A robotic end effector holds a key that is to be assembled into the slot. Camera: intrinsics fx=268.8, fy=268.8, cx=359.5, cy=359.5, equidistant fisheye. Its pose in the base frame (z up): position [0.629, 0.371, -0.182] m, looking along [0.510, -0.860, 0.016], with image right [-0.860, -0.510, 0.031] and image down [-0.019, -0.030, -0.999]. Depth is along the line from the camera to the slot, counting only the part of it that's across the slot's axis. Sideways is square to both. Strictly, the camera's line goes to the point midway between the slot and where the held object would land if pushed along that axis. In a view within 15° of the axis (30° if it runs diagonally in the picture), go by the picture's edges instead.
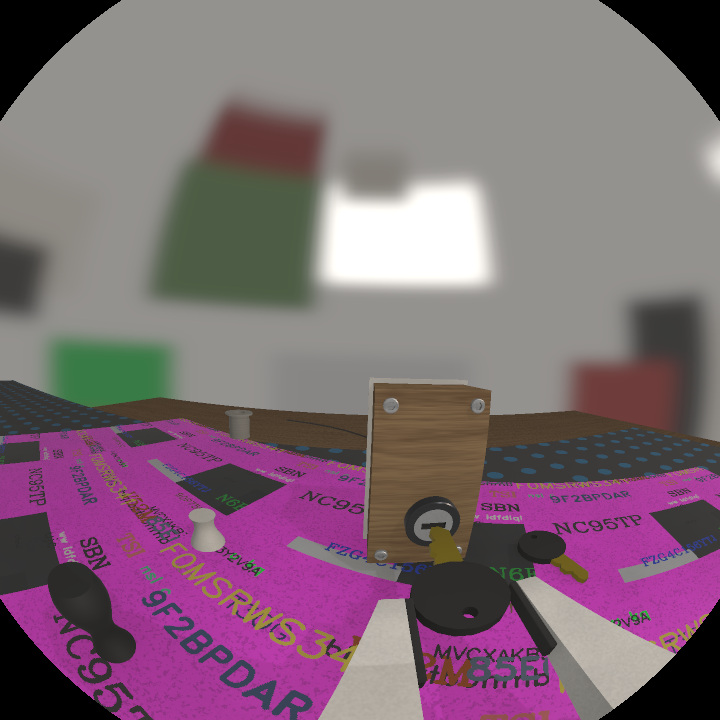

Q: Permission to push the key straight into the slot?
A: Yes. It's lined up and straight, so push it straight in.
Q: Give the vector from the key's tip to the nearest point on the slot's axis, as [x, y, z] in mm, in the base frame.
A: [-0.1, 0.0, 0.1]
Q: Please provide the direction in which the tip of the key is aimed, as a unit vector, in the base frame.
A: [0.48, -0.88, 0.00]
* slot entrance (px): (433, 525)
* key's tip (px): (434, 529)
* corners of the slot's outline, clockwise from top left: (421, 523), (446, 522), (445, 527), (420, 529)
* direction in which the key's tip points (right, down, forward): [0.03, 0.02, 1.00]
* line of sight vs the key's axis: 38°
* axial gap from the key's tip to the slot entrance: 2.3 mm
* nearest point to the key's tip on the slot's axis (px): (434, 529)
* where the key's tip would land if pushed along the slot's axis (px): (433, 526)
